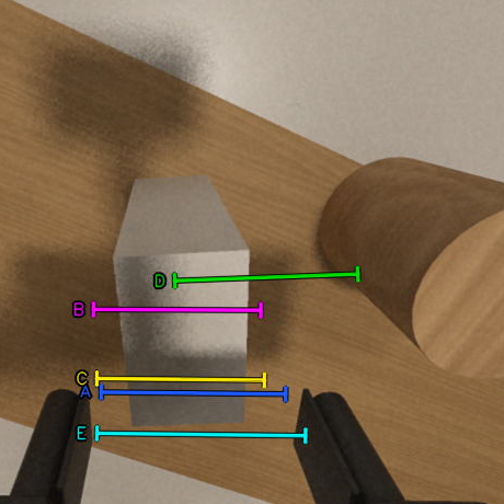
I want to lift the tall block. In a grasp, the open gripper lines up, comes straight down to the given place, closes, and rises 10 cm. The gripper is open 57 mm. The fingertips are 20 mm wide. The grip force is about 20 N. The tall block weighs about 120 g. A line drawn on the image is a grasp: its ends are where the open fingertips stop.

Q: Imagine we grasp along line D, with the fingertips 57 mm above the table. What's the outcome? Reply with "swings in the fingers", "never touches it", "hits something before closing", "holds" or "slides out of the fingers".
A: hits something before closing
